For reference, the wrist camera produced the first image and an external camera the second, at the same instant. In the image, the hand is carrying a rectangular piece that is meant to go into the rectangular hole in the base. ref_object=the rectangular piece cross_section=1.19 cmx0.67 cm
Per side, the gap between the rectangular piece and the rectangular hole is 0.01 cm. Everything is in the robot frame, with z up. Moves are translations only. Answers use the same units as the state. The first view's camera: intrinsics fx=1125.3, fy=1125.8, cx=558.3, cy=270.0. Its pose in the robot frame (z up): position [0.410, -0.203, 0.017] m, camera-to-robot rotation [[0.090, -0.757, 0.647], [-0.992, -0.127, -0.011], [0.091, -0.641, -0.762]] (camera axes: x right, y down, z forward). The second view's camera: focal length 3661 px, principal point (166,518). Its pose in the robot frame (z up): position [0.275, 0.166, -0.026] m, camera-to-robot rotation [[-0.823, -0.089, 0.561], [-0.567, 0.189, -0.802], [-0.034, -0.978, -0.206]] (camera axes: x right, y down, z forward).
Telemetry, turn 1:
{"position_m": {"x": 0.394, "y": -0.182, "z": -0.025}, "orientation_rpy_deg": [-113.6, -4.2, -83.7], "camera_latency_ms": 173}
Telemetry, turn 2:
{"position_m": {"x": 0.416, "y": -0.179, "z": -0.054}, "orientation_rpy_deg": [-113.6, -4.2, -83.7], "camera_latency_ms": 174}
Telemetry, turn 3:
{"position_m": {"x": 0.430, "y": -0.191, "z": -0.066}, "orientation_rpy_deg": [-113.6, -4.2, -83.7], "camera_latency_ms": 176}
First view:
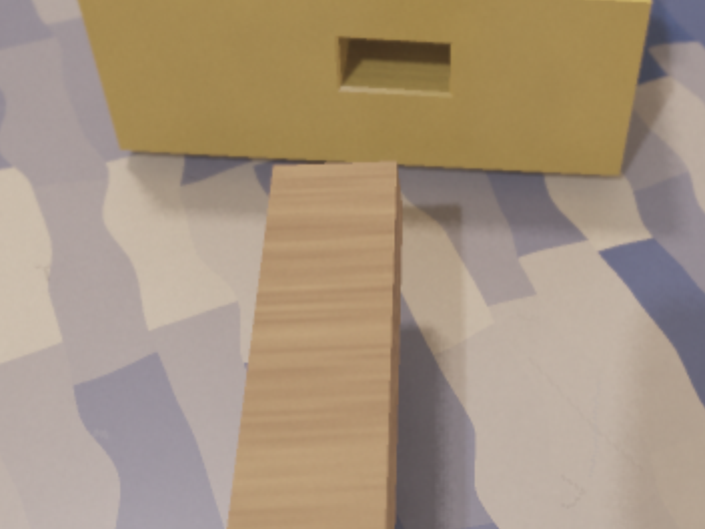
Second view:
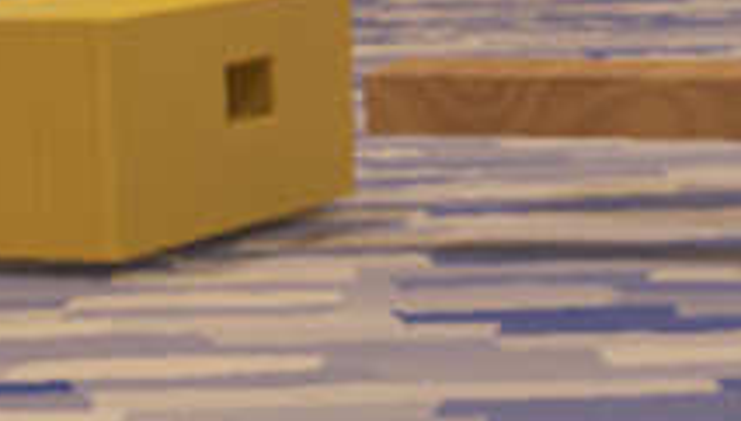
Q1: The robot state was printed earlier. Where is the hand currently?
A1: {"x": 0.430, "y": -0.191, "z": -0.066}
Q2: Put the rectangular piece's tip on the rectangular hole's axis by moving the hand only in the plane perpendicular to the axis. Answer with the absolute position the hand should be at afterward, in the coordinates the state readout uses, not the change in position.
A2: {"x": 0.430, "y": -0.195, "z": -0.066}
